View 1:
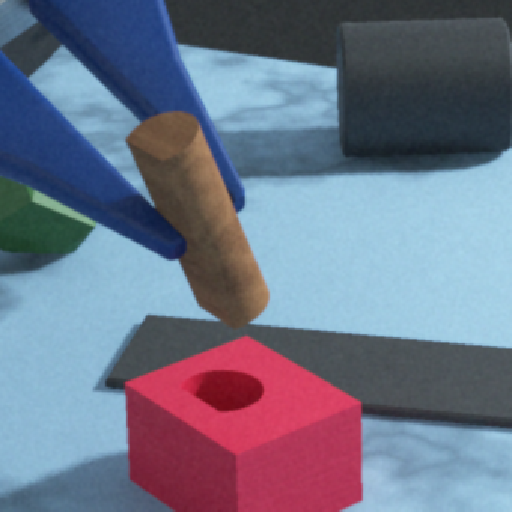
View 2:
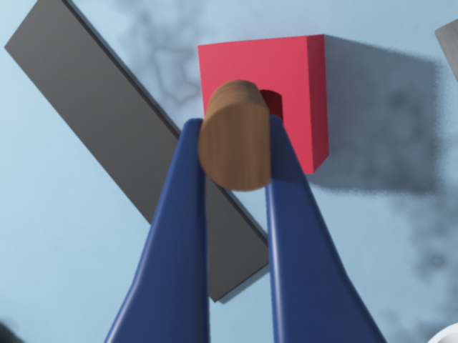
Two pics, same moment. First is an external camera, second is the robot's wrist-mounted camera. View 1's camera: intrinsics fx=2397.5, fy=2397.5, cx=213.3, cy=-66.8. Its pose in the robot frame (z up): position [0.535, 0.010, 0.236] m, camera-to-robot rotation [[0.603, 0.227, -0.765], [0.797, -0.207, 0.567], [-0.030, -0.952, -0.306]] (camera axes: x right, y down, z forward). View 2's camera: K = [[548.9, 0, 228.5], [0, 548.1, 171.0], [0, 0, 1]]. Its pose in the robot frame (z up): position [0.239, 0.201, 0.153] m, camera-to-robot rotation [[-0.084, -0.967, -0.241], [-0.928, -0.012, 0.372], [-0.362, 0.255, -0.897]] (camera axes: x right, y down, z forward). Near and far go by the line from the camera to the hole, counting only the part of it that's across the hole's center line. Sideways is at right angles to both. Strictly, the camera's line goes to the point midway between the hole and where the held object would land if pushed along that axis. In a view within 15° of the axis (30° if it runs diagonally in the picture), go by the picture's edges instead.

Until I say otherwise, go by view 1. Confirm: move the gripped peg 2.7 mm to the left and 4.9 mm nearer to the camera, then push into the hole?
No. That move goes the wrong way. Swing the gripped peg's back end 17.3 deg to the right and 12.6 deg further from the camera, pivoting on its tip. Roll it 2.4 deg anticlockwise, as seen from its back end. Move the gripped peg 2.7 mm to the left and 4.9 mm further from the camera. Then slide it straight in.
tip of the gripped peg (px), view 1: [233, 304]
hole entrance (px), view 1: [221, 390]
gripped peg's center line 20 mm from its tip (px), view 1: [196, 220]
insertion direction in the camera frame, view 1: [0.03, 0.95, 0.31]
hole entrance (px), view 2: [264, 120]
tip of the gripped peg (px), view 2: [239, 111]
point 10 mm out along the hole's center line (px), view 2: [252, 127]
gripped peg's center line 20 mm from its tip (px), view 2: [241, 126]
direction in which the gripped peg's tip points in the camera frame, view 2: [0.00, -0.25, 0.97]
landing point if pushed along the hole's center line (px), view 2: [266, 98]
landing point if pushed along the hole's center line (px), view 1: [236, 403]
